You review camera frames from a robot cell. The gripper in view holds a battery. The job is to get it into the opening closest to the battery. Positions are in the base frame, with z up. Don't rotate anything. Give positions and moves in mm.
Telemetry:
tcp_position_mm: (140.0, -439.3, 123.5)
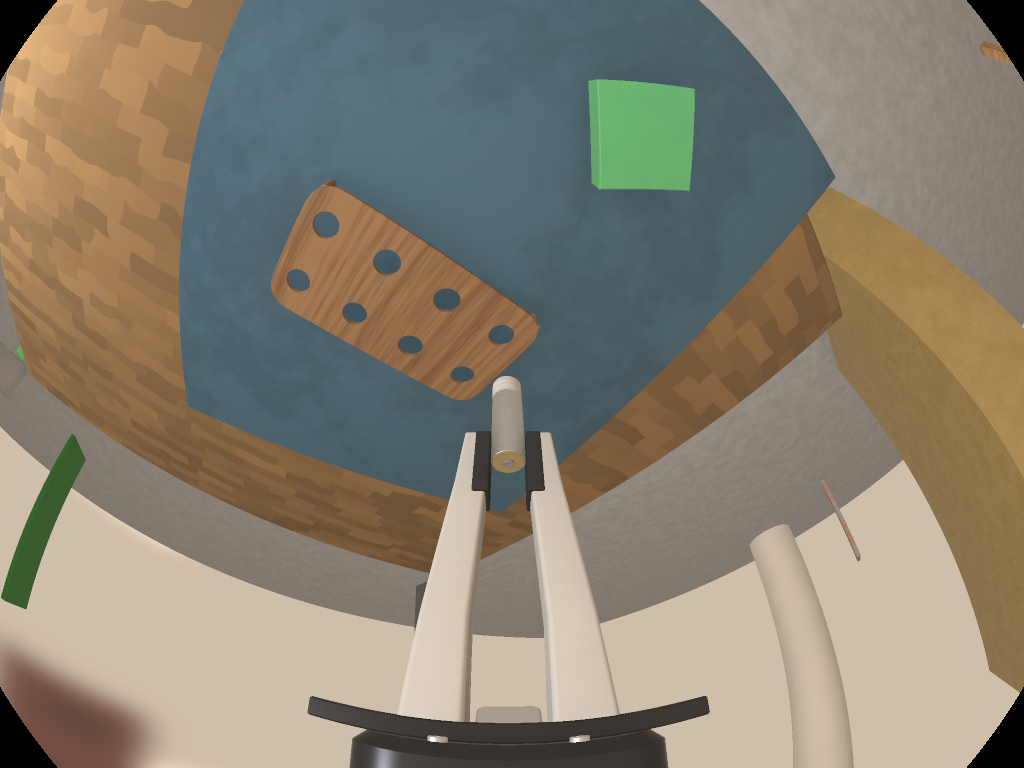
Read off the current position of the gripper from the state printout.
(140.0, -439.3, 123.5)

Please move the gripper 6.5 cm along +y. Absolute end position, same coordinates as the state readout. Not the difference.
(140.0, -374.3, 123.5)
